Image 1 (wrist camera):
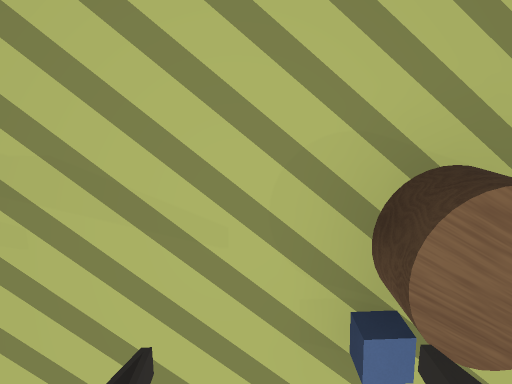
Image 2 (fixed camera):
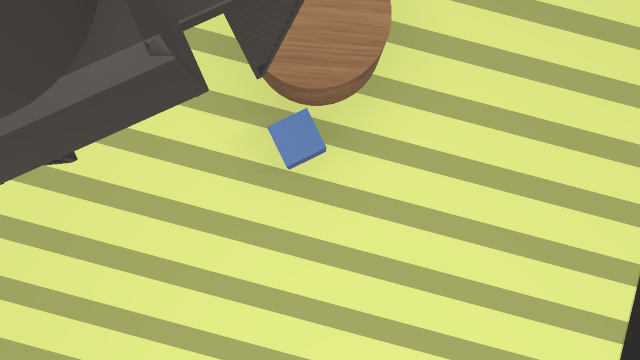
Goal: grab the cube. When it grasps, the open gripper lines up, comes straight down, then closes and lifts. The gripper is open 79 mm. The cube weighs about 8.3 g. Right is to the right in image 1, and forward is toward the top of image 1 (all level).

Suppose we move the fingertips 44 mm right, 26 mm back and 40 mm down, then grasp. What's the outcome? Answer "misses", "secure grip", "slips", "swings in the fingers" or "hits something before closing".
secure grip
